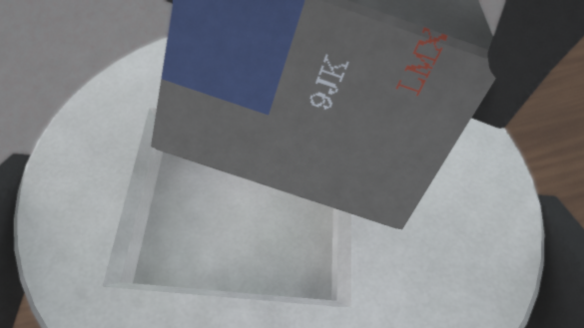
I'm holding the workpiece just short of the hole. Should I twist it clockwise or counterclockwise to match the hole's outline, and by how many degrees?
Counterclockwise, 7 degrees.
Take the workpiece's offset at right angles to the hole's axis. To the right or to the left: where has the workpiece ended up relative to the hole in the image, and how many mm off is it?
To the right, 8.3 mm
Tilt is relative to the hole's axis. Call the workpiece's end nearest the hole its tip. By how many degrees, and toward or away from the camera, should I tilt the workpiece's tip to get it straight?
15 degrees, away from the camera.
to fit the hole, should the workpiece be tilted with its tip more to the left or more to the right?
right
